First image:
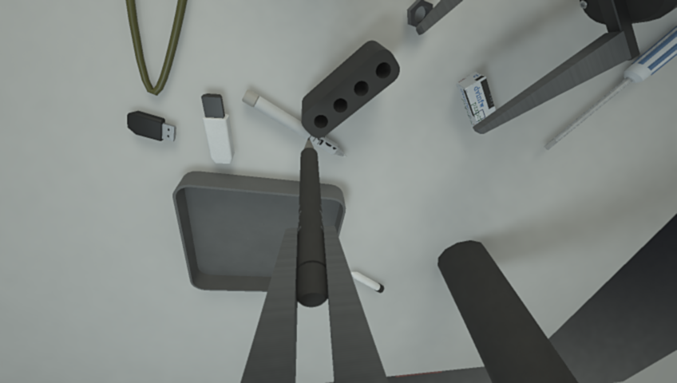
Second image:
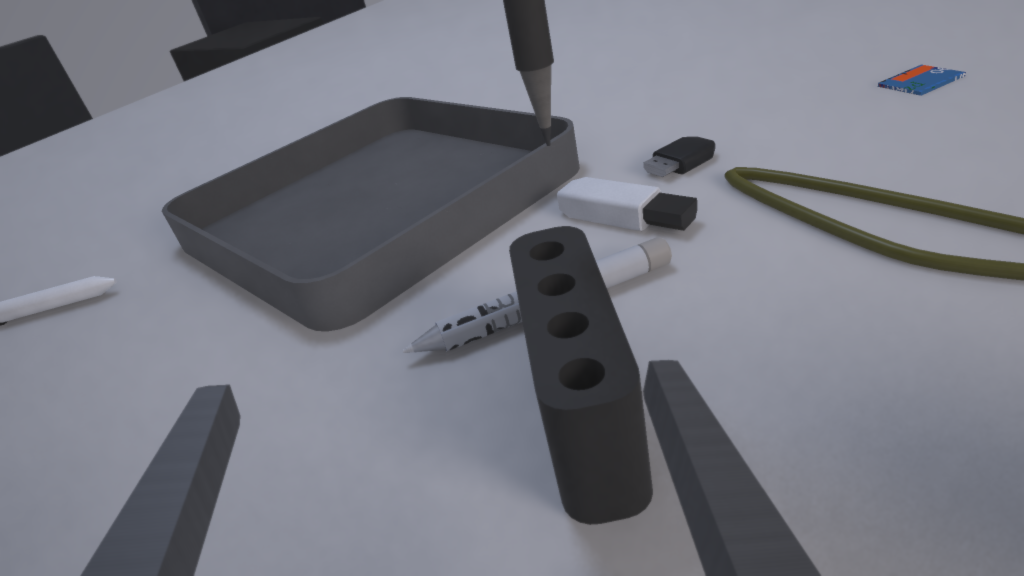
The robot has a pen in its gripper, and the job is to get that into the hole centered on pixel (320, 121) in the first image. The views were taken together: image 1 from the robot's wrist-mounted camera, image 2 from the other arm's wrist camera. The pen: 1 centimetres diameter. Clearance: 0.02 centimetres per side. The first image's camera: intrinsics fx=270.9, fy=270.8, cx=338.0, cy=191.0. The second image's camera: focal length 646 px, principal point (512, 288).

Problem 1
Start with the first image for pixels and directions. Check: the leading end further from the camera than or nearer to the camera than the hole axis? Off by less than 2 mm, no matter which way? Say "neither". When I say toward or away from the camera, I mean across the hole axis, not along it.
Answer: neither
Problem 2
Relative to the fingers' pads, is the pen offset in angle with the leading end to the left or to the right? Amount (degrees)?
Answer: 0.0°
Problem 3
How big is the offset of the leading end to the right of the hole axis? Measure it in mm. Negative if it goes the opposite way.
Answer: -9
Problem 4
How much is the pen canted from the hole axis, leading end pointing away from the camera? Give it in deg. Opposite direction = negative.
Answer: 0.0
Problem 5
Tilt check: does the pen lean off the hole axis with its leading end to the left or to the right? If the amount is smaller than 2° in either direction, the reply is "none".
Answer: none
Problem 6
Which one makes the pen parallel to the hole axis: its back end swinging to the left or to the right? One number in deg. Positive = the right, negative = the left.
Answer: 0.0
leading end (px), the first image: (308, 138)
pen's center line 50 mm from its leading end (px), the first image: (309, 182)
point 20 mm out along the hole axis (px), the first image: (322, 133)
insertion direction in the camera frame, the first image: [-0.10, -0.60, 0.80]
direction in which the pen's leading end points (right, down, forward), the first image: [-0.10, -0.60, 0.80]
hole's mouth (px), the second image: (546, 250)
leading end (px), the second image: (548, 145)
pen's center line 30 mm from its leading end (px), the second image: (529, 33)
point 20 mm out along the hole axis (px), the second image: (534, 189)
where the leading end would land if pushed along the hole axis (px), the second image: (564, 235)
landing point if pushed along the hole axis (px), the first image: (308, 120)
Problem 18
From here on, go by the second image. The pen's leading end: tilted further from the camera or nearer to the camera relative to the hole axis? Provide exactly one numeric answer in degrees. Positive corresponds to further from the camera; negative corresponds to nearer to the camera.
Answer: 0.0
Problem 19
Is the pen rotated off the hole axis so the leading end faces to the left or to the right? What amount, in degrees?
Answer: 0.0°
